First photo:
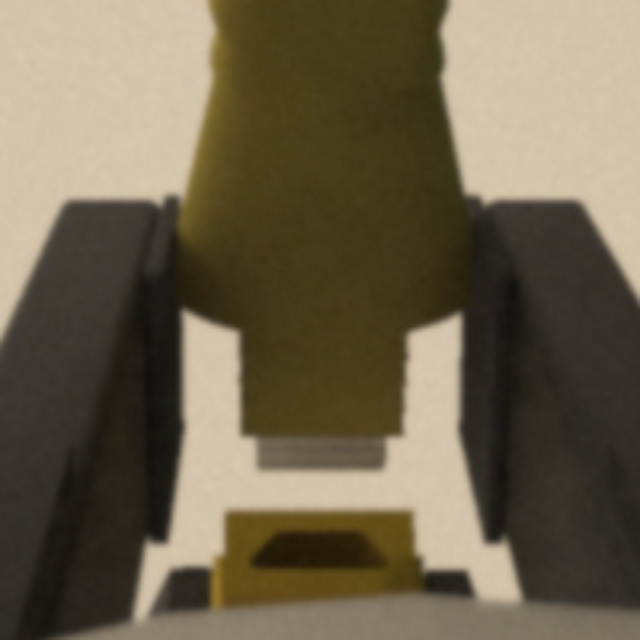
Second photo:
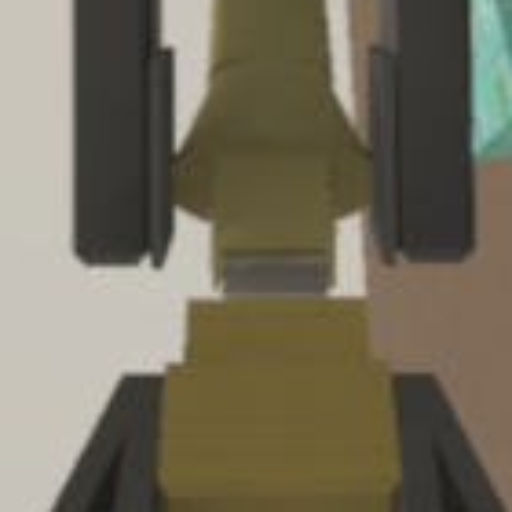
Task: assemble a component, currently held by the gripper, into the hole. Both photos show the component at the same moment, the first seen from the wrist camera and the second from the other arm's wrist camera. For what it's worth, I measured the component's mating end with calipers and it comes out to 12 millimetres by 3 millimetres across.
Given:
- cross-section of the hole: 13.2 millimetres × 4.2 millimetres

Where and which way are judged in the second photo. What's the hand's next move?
Swing the component's back end 5.1 deg towards the camera, pivoting on its tip. Shift the component 5 mm towards the camera. Then guide it straight in.
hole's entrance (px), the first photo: [320, 549]
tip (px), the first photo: [320, 458]
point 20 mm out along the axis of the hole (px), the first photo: [322, 418]
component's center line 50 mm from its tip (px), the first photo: [328, 11]
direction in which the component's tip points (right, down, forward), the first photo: [0.00, 0.75, 0.66]
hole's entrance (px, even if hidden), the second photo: [275, 329]
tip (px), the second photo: [274, 305]
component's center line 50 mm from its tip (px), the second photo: [270, 70]
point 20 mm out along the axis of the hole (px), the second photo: [273, 199]
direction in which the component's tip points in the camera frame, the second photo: [0.02, 0.39, -0.92]
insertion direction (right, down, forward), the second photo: [0.02, 0.47, -0.88]
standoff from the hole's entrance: 8 mm
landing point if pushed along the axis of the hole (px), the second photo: [275, 361]
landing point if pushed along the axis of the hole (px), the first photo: [319, 509]
